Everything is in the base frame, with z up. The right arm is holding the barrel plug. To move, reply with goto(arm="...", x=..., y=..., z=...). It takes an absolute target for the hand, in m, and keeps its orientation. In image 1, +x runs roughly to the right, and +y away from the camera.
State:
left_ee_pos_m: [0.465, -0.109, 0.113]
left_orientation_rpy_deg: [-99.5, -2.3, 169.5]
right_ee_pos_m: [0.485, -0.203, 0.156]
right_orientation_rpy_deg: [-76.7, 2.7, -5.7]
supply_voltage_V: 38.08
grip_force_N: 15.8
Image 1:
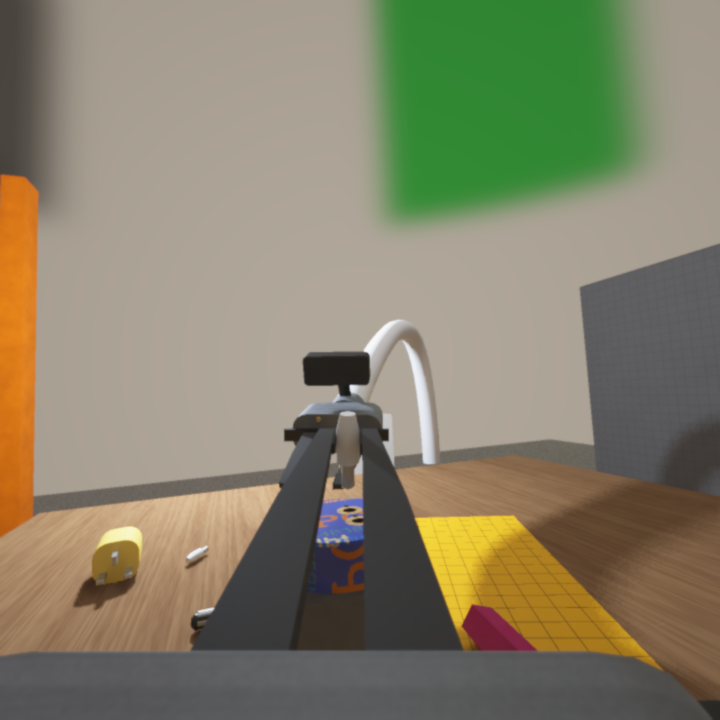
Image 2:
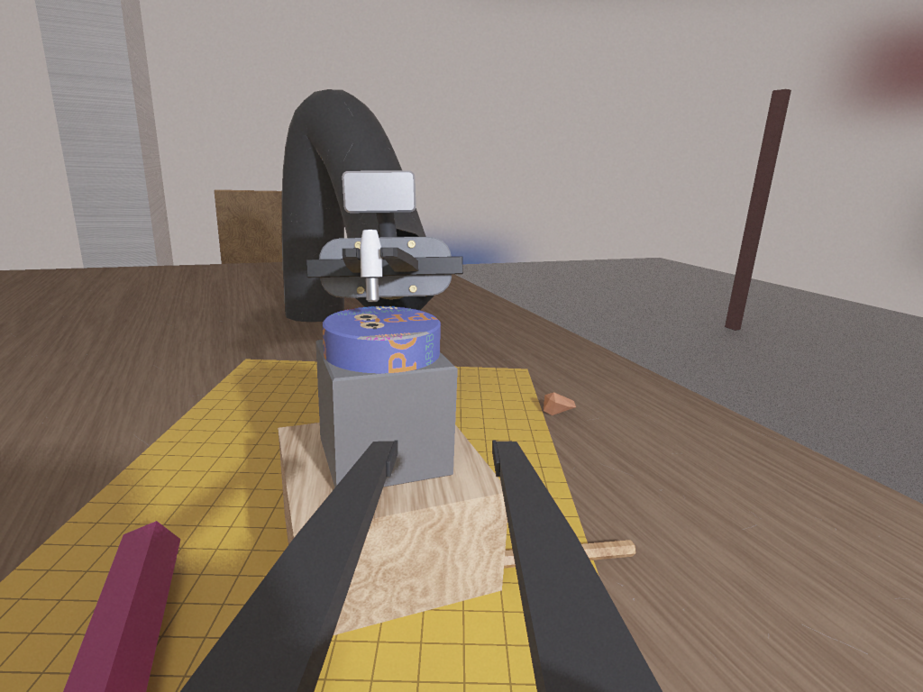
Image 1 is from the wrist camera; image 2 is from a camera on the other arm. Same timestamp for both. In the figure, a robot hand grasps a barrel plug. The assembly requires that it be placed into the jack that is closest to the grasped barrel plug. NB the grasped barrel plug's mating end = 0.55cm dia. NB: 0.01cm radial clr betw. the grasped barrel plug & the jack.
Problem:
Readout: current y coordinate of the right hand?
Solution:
-0.203 m
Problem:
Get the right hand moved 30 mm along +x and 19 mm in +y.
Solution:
goto(arm="right", x=0.515, y=-0.184, z=0.156)
